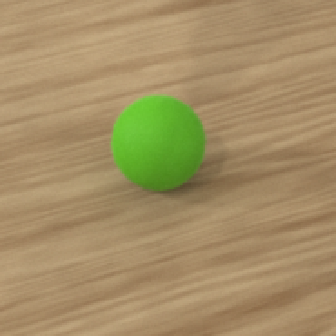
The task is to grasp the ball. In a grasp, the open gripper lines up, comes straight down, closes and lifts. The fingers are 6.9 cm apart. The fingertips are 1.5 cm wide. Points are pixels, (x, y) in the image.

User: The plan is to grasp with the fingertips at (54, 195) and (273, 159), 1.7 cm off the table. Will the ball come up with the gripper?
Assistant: No.
